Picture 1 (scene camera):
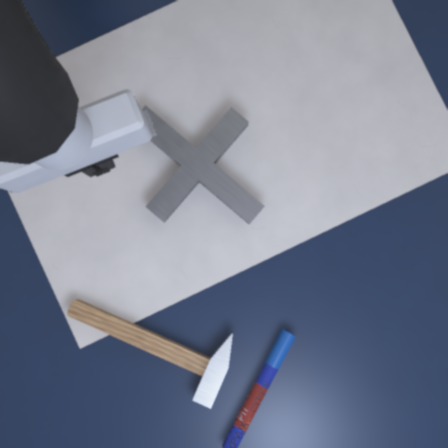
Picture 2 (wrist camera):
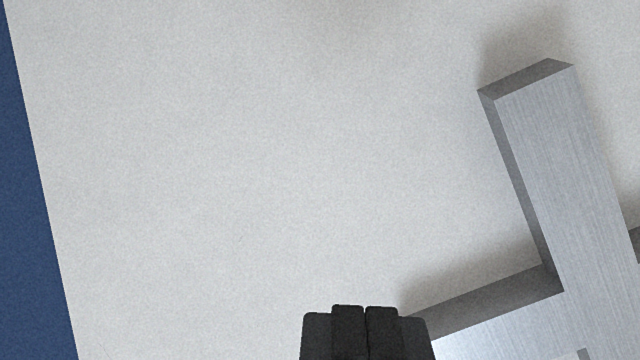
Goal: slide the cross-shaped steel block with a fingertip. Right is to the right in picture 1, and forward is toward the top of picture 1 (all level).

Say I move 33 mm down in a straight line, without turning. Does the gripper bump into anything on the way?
No.
